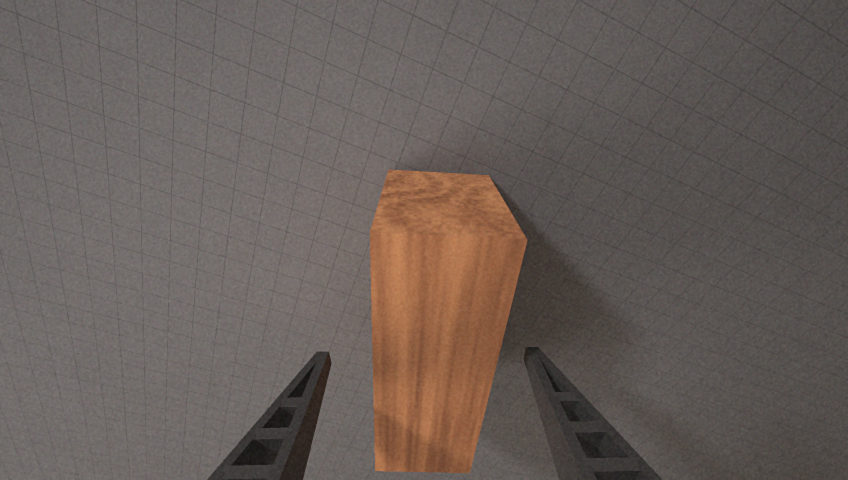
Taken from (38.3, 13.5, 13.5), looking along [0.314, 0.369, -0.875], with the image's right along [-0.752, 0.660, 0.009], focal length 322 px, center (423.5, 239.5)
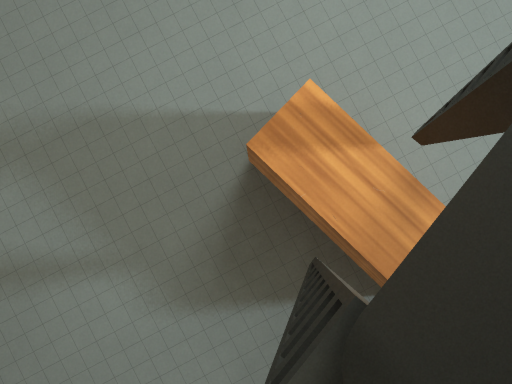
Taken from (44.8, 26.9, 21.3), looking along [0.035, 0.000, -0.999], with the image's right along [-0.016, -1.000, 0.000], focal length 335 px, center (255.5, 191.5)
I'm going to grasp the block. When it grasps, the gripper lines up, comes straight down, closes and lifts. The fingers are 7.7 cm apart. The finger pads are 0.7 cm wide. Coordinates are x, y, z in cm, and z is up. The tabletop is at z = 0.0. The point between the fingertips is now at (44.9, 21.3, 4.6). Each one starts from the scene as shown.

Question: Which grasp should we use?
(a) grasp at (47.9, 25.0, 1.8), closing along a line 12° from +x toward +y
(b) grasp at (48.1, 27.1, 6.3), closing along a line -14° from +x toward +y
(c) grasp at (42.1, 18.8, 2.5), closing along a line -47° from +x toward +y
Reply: (c)

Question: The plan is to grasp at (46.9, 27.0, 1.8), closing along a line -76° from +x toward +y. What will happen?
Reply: A finger hits the block on the way in.

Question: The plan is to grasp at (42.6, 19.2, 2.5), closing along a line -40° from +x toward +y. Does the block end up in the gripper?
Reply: Yes.
